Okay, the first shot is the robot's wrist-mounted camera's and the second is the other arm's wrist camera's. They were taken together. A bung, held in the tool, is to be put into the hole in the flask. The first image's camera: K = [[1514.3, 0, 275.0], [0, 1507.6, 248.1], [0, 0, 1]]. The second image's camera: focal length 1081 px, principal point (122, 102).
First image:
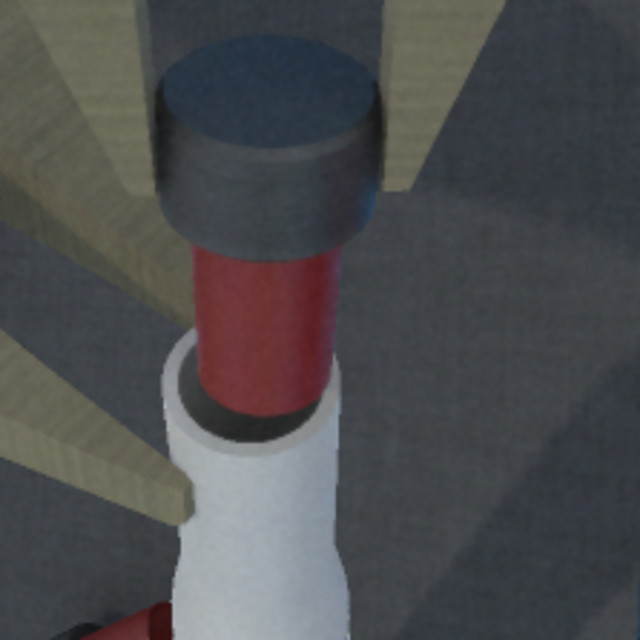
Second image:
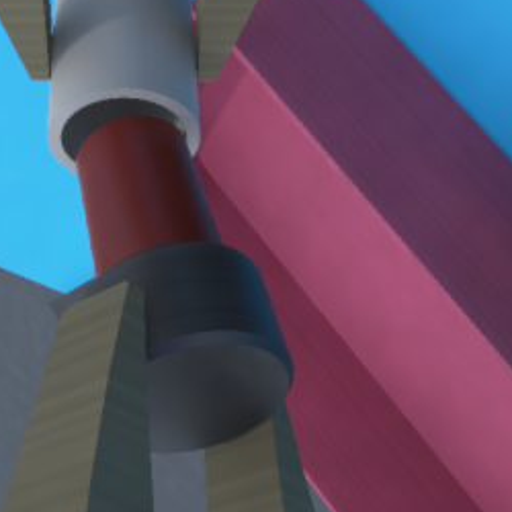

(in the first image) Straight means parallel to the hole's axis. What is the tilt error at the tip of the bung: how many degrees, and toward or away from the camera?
12° toward the camera
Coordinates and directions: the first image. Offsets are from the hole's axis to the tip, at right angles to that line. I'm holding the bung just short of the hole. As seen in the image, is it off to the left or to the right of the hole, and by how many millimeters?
To the right, 2 mm
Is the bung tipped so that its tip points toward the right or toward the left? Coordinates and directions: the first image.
Its tip points toward the left.
